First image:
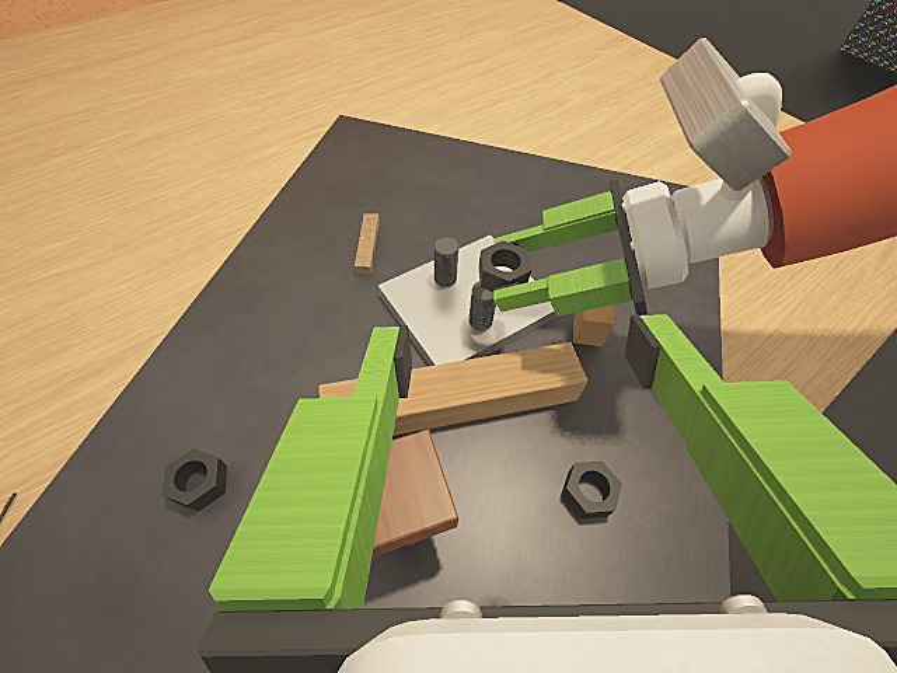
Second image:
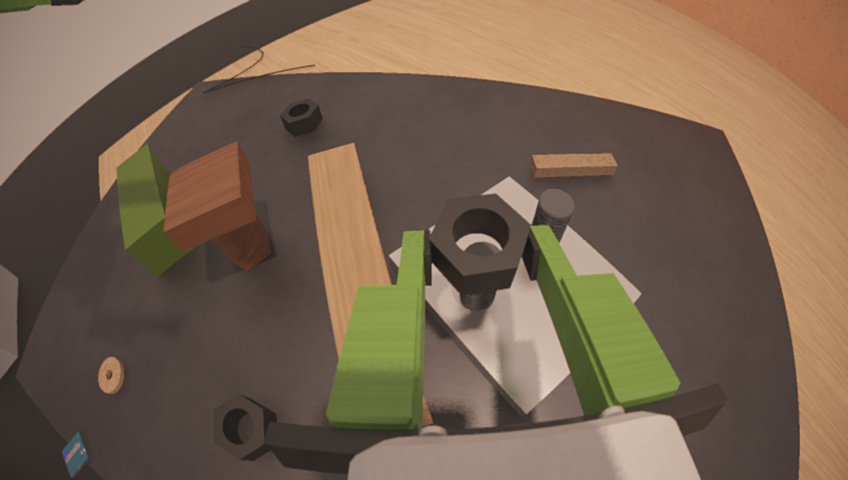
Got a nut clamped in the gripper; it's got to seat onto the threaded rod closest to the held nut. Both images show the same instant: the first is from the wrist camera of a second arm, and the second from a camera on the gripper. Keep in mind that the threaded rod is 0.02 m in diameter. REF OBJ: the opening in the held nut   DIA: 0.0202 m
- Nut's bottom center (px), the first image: (502, 277)
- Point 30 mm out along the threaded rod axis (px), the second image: (488, 218)

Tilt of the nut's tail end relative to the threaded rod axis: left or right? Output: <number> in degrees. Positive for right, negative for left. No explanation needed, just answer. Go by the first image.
1

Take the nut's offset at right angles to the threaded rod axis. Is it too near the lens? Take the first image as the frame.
Yes

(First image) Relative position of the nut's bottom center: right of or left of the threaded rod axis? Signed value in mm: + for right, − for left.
11

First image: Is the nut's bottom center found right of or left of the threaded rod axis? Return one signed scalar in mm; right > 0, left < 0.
11
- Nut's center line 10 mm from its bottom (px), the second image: (479, 241)

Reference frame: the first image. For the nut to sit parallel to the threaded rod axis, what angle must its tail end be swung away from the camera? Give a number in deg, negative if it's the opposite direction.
0
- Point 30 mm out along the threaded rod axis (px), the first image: (489, 261)
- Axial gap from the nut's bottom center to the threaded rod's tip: 20 mm
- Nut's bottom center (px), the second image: (477, 255)
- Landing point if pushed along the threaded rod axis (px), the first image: (498, 295)
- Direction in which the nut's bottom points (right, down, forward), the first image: [-0.05, 0.56, 0.82]
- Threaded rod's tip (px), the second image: (483, 258)
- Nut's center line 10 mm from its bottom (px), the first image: (504, 267)
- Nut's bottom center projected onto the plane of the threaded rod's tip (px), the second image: (474, 278)
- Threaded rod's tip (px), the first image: (485, 289)

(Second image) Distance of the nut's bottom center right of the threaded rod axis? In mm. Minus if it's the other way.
-2

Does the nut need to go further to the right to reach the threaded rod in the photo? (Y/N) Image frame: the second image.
Y

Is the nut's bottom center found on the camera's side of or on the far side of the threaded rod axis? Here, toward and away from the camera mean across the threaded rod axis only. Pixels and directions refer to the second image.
Camera's side
